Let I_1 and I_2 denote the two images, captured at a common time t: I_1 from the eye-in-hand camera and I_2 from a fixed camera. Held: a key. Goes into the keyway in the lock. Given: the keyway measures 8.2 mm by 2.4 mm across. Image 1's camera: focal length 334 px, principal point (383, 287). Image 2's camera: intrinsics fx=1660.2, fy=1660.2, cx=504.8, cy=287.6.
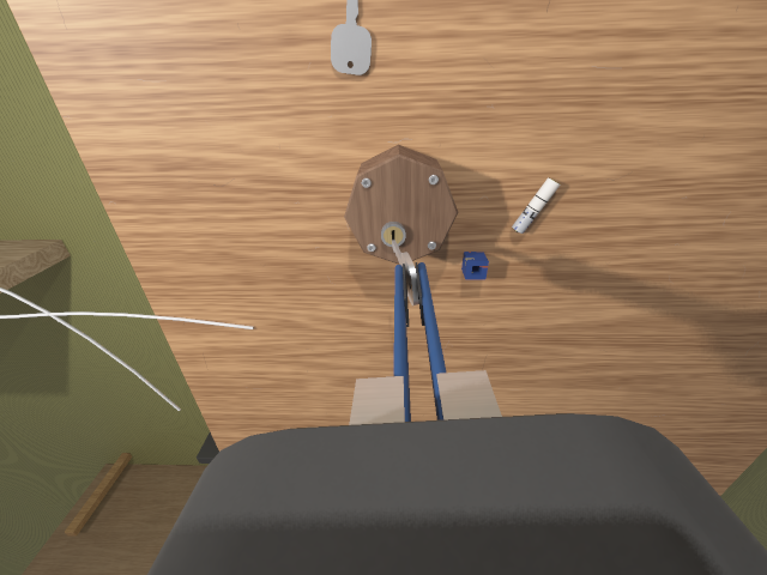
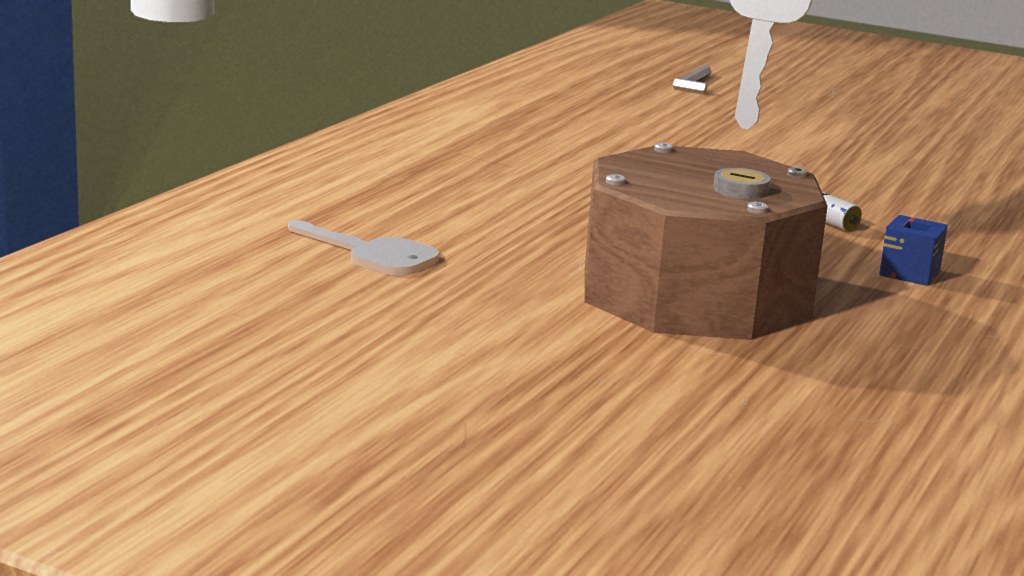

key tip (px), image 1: (393, 243)
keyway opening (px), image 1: (393, 235)
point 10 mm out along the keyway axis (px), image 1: (393, 241)
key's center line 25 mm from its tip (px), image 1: (401, 260)
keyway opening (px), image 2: (742, 176)
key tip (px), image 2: (745, 128)
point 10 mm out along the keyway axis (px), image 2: (746, 145)
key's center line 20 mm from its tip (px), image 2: (757, 64)
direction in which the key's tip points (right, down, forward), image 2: [-0.16, 0.97, 0.19]
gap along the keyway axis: 15.4 mm
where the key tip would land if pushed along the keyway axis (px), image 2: (739, 175)
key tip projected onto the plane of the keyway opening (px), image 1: (393, 234)

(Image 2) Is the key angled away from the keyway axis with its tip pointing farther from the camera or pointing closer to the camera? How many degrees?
10.7° closer

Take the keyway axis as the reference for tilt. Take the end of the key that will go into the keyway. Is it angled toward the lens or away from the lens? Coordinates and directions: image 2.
Toward the lens

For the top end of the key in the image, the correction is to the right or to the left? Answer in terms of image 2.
left

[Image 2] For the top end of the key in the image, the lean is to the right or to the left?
right

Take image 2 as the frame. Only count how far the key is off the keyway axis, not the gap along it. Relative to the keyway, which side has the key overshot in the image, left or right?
Left

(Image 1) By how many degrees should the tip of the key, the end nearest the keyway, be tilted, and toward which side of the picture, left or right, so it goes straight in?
11.4° to the right

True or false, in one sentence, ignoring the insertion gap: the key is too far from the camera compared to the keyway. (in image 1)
False, it is not too far from the camera.

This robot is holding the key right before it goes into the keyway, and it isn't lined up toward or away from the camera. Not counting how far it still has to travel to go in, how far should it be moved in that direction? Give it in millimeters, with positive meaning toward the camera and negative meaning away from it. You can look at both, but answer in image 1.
-0.9 mm
